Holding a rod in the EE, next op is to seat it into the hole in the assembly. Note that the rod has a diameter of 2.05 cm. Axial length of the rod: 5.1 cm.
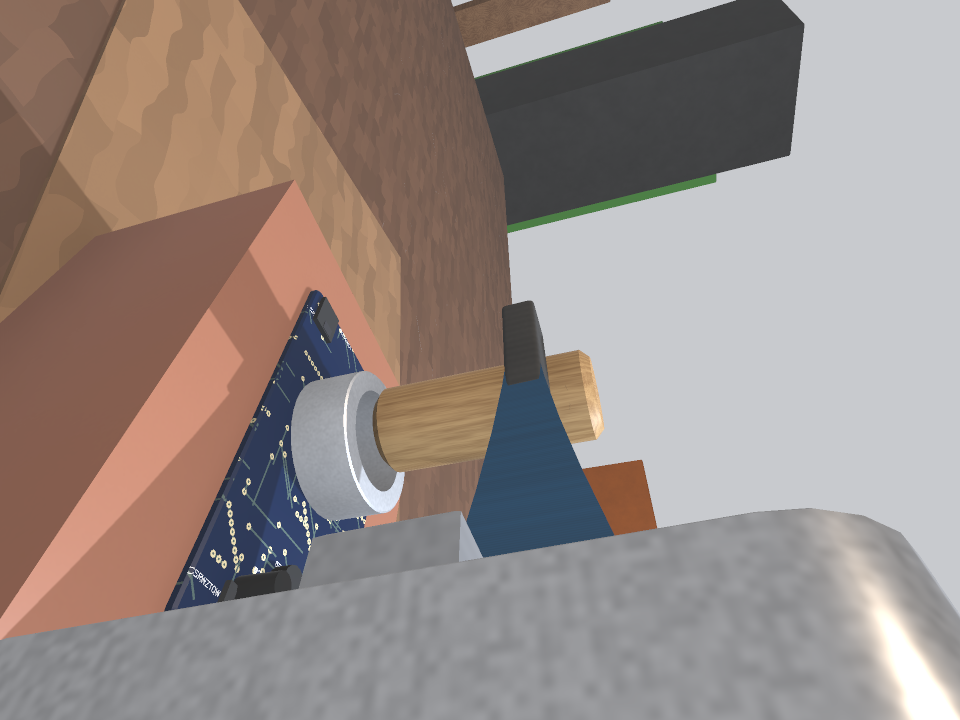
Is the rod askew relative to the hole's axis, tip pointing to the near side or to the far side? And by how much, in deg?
far side, 1 deg
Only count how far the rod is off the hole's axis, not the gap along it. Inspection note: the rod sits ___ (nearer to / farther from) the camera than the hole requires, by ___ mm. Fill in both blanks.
Farther from, 5.6 mm
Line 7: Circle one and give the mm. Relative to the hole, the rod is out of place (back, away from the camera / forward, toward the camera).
Back, away from the camera, 5.6 mm
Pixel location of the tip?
(387, 431)
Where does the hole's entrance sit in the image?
(378, 440)
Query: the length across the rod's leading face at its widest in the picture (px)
68 px
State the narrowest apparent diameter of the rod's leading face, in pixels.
26 px
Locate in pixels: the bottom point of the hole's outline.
(386, 490)
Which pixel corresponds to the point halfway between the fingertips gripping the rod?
(538, 374)
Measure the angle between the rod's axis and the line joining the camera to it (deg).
68 deg
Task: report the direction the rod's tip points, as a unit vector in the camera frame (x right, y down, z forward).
[-0.96, 0.20, 0.22]
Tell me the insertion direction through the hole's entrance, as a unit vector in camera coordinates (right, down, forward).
[-0.96, 0.19, 0.21]
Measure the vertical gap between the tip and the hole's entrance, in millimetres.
0.2 mm
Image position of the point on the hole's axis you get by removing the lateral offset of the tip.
(379, 440)
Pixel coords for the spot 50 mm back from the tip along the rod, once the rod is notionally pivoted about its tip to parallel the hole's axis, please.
(593, 393)
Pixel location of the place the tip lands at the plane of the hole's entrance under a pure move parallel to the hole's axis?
(386, 431)
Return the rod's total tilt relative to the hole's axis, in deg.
1 deg
